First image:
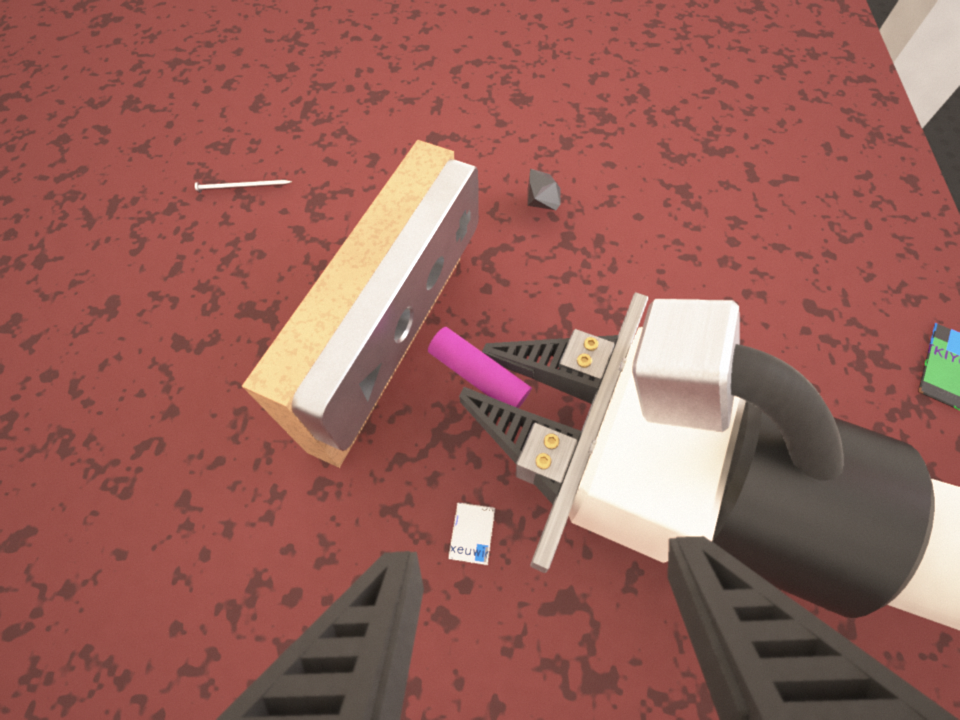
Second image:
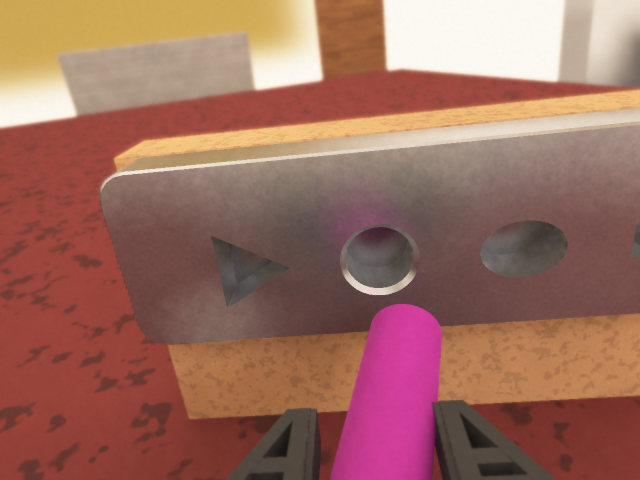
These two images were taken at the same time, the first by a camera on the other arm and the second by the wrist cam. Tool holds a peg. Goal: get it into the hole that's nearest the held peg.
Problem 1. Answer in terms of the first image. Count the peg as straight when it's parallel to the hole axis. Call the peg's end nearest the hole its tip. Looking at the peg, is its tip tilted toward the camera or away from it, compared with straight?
away
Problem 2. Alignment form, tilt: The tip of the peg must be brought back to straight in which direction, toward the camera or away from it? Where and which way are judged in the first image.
The tip must be brought back 2° toward the camera.
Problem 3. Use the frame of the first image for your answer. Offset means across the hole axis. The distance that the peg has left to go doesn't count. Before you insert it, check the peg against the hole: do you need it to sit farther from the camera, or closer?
Closer
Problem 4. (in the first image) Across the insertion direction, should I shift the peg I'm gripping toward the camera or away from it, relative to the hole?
I should shift it toward the camera.
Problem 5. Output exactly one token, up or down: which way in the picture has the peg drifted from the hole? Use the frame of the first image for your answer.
down
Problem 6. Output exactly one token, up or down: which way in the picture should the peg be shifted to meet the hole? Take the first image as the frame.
up
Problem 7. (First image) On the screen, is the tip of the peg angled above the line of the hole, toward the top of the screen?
Yes
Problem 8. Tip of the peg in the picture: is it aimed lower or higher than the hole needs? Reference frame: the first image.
higher
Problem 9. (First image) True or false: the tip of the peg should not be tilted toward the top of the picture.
True
